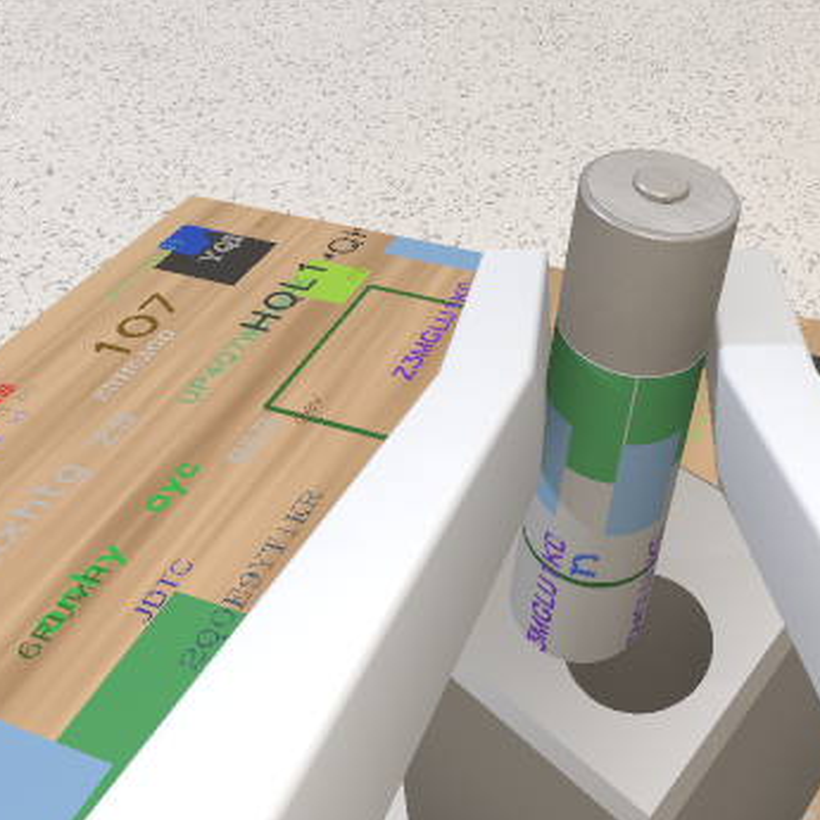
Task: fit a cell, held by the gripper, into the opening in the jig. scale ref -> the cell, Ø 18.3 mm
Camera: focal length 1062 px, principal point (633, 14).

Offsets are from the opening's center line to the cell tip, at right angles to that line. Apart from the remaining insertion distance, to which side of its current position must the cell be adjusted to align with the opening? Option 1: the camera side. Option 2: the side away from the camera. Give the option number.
1
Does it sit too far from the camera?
Yes.
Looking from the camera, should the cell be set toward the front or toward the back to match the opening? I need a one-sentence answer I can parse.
It should be set toward the front.
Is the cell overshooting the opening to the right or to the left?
left
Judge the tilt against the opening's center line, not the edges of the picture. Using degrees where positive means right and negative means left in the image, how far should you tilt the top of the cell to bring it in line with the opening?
-9°
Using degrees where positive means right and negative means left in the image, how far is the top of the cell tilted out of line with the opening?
9°
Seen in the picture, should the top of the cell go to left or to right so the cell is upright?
left
